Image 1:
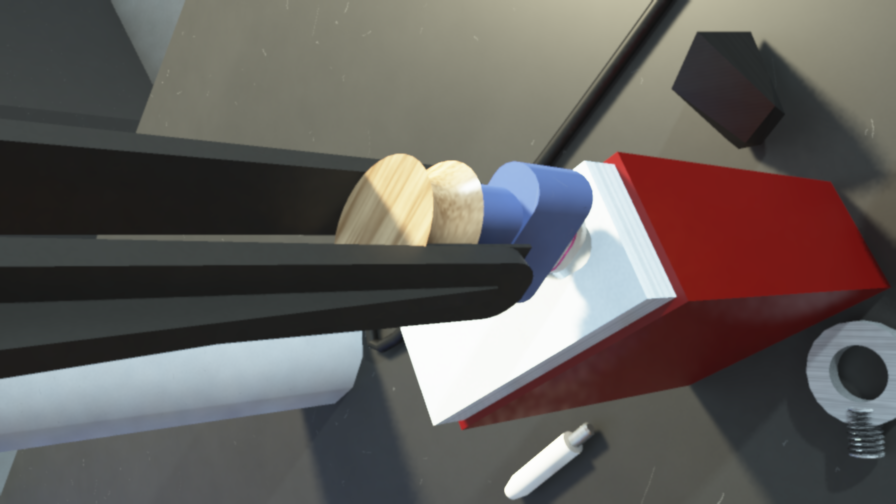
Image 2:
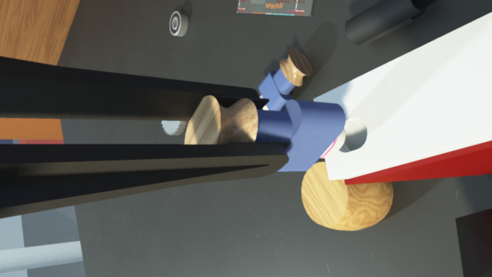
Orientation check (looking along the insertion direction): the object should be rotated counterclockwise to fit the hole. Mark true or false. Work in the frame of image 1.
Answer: False
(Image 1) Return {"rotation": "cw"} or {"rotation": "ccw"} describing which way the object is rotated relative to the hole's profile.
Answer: {"rotation": "ccw"}
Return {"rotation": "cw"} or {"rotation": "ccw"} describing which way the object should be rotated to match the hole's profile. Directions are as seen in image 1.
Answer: {"rotation": "cw"}
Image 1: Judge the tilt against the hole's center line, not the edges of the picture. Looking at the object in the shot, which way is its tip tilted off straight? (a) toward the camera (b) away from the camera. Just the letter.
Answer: b
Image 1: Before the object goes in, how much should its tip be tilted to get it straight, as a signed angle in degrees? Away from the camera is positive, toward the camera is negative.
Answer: -6°
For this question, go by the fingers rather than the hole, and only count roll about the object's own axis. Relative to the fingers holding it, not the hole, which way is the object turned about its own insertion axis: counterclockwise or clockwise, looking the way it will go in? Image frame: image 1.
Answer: Counterclockwise
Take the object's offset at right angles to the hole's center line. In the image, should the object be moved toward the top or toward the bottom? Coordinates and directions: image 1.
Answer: Bottom
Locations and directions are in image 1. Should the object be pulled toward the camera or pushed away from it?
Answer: pushed
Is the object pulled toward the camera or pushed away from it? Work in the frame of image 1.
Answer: pulled
